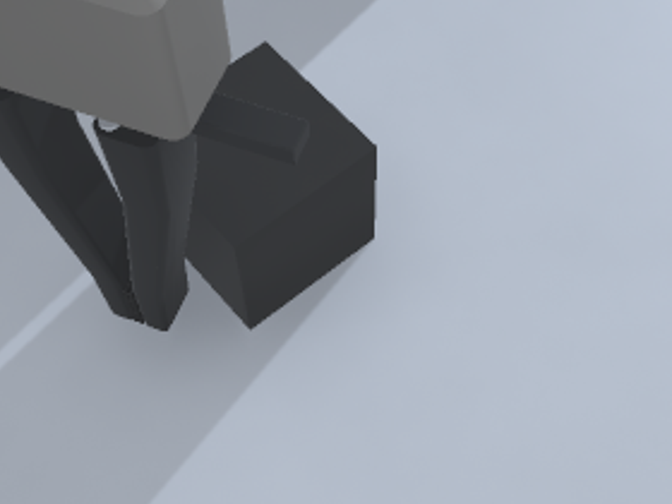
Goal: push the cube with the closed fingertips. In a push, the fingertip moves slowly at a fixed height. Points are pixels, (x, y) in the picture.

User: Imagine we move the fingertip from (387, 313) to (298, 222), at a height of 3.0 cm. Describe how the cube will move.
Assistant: It slides along with almost no turn.
